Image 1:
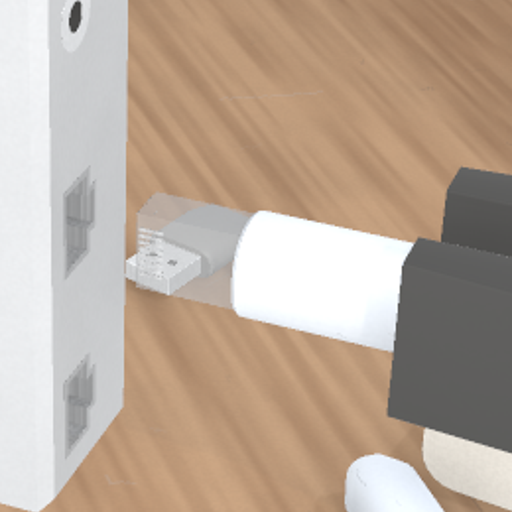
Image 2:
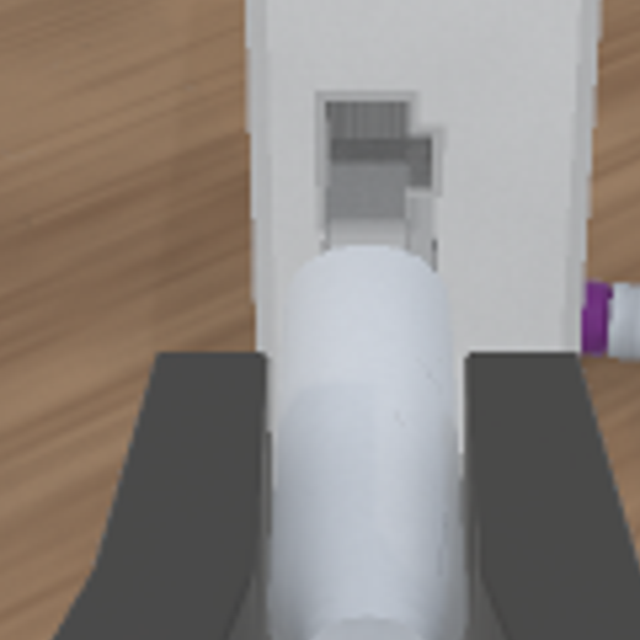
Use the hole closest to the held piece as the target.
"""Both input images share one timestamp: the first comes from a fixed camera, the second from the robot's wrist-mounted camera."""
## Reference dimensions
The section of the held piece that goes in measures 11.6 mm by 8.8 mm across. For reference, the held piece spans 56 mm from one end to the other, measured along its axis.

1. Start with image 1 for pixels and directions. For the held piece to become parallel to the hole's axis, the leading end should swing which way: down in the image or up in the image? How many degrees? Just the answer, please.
0.0°
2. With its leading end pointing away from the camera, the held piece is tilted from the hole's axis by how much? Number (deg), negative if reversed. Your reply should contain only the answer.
0.0
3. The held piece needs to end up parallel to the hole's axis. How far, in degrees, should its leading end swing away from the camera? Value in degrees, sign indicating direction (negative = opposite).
0.0
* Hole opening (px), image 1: (76, 223)
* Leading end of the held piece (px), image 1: (144, 239)
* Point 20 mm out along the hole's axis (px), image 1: (210, 254)
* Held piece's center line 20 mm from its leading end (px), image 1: (282, 270)
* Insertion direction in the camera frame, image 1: [-0.93, -0.23, 0.28]
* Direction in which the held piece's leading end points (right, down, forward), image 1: [-0.93, -0.23, 0.28]
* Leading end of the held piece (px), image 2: (366, 221)
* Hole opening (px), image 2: (366, 161)
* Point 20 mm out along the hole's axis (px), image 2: (366, 284)
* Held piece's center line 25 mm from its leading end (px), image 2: (366, 394)
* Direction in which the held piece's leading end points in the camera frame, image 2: [0.00, -0.55, 0.83]
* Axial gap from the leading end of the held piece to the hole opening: 10.2 mm
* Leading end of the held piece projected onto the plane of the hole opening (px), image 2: (366, 161)
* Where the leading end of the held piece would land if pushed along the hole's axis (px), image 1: (76, 223)
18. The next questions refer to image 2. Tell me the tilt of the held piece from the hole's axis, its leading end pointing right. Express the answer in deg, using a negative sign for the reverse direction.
0.0
